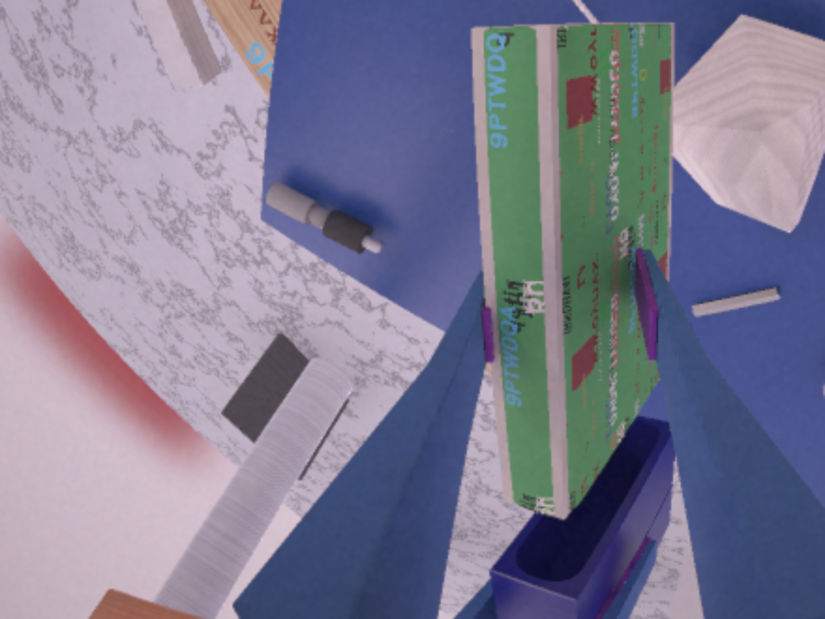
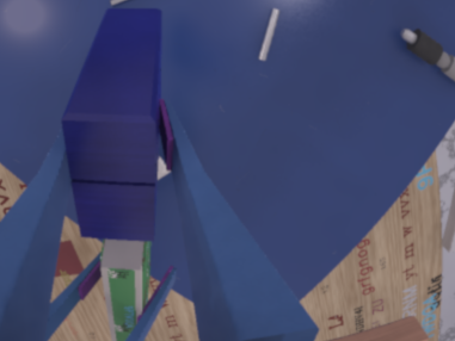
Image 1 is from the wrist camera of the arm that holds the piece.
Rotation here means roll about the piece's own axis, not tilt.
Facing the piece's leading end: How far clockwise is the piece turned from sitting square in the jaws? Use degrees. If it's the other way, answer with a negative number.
-25
